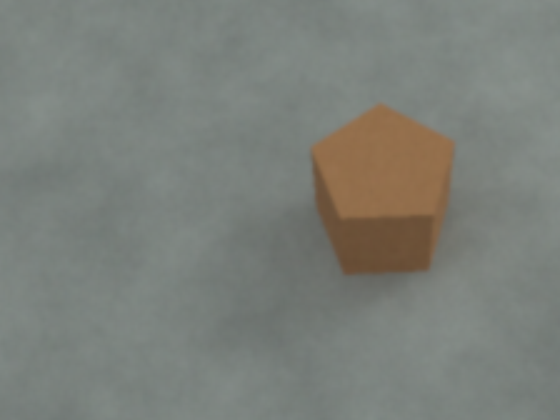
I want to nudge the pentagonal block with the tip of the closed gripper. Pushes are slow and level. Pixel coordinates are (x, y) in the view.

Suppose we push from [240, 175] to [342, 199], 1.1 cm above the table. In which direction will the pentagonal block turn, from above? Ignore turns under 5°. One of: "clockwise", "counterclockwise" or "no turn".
no turn
